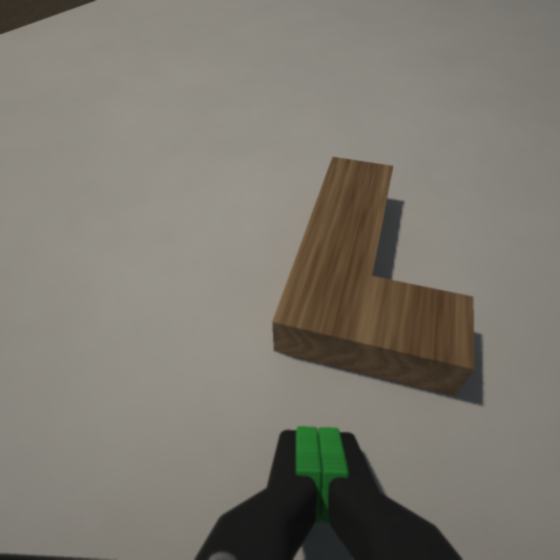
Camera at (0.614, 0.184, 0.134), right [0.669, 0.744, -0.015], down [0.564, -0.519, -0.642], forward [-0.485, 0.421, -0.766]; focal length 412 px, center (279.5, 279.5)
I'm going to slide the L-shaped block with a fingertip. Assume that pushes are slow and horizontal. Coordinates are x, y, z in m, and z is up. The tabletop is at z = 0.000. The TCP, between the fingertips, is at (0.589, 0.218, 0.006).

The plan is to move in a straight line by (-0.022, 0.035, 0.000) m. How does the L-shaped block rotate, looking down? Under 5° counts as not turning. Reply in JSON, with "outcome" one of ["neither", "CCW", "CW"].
{"outcome": "neither"}
